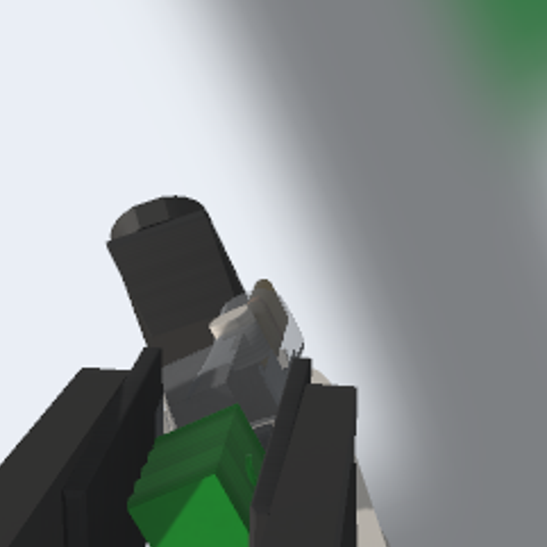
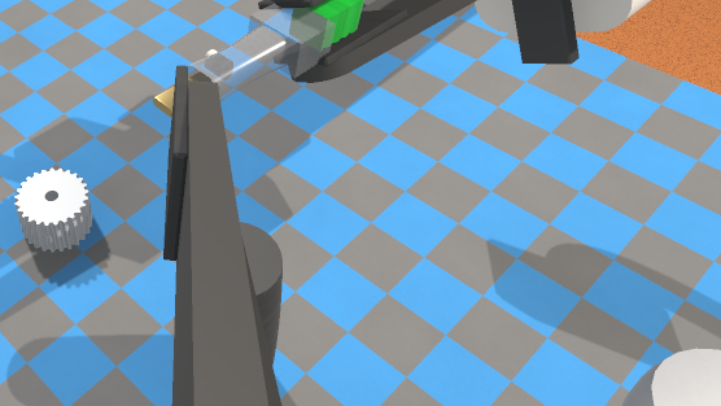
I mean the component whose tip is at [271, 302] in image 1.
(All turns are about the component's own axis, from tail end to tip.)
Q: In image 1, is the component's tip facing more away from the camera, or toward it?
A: Away
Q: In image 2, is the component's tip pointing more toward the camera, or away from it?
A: Toward
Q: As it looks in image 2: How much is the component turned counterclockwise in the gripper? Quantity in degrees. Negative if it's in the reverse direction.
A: -28.5
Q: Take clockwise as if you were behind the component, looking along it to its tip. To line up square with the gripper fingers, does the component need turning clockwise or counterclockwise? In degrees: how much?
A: 28.5° clockwise
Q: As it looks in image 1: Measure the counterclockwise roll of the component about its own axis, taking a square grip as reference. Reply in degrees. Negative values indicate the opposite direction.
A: 28.5
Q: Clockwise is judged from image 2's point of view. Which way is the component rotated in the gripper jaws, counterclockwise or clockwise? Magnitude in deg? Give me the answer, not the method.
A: 28.5° clockwise
